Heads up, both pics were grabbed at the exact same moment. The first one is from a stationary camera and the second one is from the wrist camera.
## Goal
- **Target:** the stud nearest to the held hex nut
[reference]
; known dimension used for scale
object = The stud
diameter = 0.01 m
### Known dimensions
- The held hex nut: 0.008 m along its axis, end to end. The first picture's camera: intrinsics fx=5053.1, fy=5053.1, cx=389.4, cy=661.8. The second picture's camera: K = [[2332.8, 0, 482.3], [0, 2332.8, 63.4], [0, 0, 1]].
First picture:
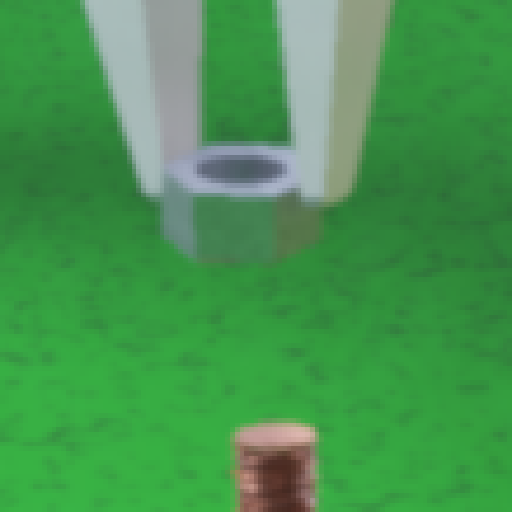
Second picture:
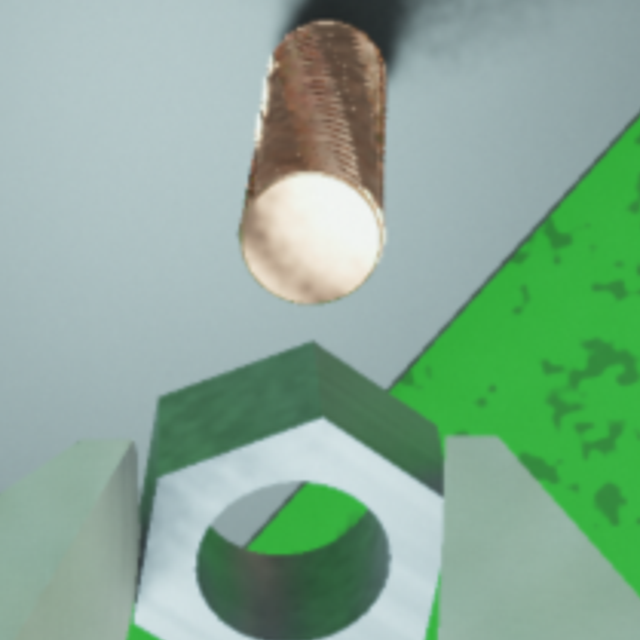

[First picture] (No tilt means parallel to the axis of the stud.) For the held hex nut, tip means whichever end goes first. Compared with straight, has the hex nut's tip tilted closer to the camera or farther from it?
Farther from the camera.
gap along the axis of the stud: 24.4 mm
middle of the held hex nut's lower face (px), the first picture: (241, 239)
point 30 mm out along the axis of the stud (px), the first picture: (265, 183)
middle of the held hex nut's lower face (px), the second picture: (285, 477)
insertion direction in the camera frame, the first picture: [0.03, 0.96, 0.29]

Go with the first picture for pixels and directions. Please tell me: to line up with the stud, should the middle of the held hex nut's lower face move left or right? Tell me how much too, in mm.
right, 2.9 mm
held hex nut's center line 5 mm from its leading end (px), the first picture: (241, 198)

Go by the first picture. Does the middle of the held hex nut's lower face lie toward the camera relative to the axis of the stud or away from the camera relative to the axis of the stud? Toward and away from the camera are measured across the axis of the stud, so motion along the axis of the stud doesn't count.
toward
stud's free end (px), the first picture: (274, 434)
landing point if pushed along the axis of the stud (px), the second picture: (302, 314)
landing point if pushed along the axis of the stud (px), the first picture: (249, 444)
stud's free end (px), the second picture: (310, 239)

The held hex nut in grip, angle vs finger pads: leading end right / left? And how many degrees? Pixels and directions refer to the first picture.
left, 7°
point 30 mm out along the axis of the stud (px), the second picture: (290, 432)
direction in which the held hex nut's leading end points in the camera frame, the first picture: [-0.01, 0.90, 0.43]
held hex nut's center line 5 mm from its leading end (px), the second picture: (290, 527)
